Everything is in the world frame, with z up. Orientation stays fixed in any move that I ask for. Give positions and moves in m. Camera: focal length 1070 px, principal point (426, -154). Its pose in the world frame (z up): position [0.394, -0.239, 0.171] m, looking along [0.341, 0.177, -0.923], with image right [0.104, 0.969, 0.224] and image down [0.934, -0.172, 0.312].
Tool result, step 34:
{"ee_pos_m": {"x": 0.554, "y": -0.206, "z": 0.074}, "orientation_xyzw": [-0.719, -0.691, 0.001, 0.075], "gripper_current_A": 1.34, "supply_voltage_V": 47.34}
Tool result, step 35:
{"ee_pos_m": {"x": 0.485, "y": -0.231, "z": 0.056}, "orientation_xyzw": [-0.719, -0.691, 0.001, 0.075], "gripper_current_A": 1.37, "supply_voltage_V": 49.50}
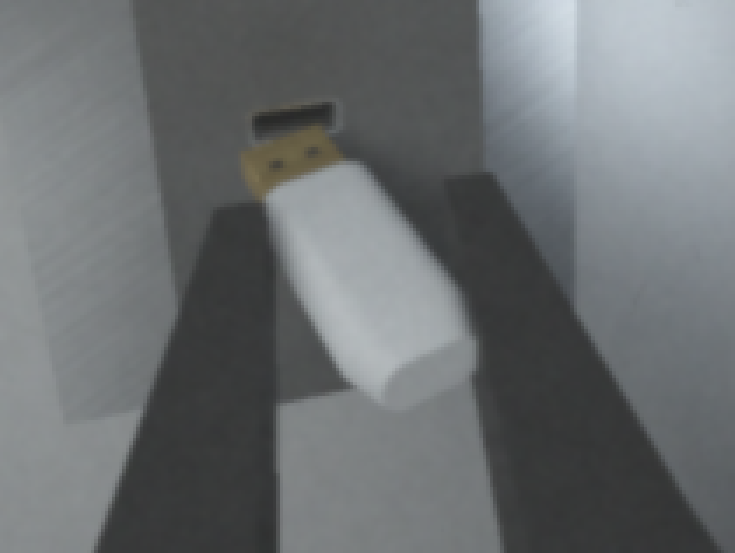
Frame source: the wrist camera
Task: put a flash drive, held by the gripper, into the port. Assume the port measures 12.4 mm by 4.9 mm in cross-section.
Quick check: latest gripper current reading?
1.37 A
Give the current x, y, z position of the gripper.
{"x": 0.485, "y": -0.231, "z": 0.056}
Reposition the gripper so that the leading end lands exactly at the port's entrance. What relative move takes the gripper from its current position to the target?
{"x": -0.002, "y": 0.003, "z": -0.004}
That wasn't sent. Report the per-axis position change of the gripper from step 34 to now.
{"x": -0.069, "y": -0.025, "z": -0.018}
